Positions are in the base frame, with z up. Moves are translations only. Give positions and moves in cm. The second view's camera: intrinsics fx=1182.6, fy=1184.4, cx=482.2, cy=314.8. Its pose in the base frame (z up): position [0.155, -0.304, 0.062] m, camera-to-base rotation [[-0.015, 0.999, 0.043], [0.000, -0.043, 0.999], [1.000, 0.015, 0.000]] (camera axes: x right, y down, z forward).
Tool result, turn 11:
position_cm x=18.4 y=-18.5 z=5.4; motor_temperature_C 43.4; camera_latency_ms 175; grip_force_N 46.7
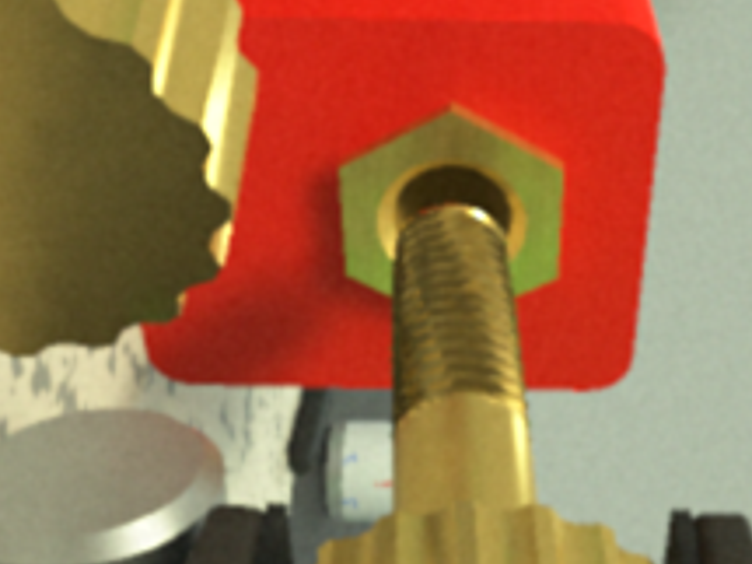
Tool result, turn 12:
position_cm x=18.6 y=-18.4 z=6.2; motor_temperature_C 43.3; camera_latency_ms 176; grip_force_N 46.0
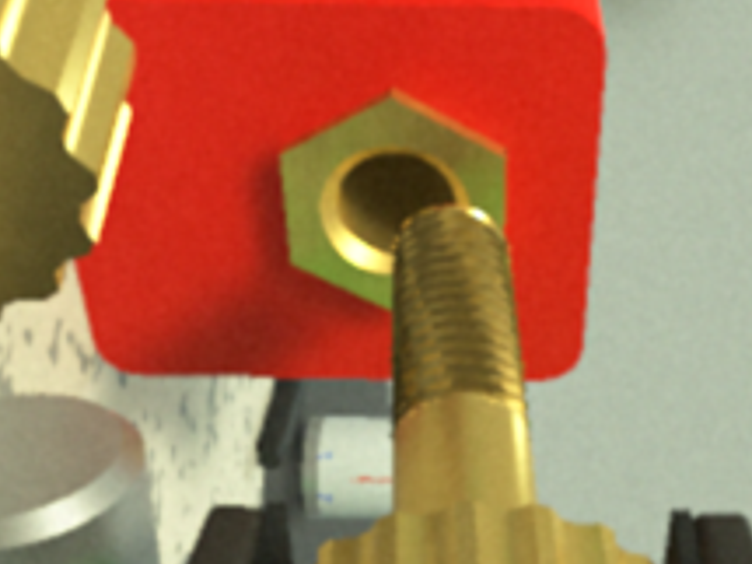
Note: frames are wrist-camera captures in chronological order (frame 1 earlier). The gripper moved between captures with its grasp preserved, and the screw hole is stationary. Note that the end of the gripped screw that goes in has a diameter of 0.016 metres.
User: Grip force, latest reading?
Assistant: 46.0 N
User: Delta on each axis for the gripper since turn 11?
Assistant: x=0.2 y=0.1 z=0.8
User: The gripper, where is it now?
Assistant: x=18.6 y=-18.4 z=6.2
